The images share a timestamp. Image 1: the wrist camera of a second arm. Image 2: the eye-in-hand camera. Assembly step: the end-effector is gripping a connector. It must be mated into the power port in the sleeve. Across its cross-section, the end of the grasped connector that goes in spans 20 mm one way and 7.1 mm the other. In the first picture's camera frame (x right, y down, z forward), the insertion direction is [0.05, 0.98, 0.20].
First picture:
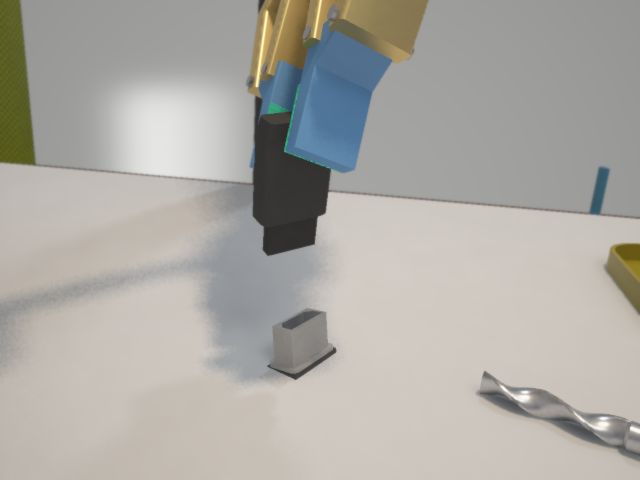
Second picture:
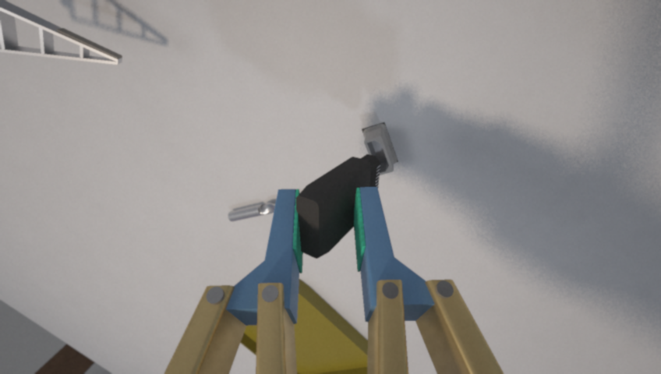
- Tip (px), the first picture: [287, 245]
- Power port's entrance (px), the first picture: [299, 319]
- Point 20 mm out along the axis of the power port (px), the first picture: [296, 270]
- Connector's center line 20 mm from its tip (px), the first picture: [290, 199]
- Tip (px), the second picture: [372, 175]
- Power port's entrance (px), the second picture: [378, 156]
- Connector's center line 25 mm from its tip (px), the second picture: [346, 196]
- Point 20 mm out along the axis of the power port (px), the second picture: [376, 172]
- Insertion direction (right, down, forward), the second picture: [0.20, -0.50, 0.84]
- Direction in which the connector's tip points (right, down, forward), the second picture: [0.54, -0.39, 0.75]
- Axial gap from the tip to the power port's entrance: 31.0 mm
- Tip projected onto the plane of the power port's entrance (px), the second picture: [376, 149]
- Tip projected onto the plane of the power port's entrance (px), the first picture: [292, 323]

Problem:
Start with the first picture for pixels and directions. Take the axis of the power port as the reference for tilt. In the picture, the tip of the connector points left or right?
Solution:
left

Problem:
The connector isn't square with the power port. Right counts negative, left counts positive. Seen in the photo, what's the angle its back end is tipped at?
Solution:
-7°

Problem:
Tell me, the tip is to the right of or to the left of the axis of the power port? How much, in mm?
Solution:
3.0 mm left

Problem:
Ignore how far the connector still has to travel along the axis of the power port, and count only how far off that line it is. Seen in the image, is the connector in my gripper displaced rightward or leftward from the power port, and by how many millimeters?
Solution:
Leftward, 3.0 mm

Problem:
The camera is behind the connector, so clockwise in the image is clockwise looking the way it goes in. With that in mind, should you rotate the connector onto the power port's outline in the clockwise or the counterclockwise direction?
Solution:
Rotate it in the counterclockwise direction.

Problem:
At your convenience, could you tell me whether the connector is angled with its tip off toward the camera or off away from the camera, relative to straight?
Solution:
Away

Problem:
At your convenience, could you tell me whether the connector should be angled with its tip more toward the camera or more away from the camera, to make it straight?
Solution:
Toward

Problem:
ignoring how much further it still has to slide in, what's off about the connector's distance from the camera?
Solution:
it's too close

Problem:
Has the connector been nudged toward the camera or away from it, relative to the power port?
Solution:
Toward it

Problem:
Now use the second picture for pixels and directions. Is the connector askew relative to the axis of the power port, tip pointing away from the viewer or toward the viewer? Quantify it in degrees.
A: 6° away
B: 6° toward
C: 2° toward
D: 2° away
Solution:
D

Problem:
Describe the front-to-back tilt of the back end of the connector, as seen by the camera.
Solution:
Leaning toward the camera
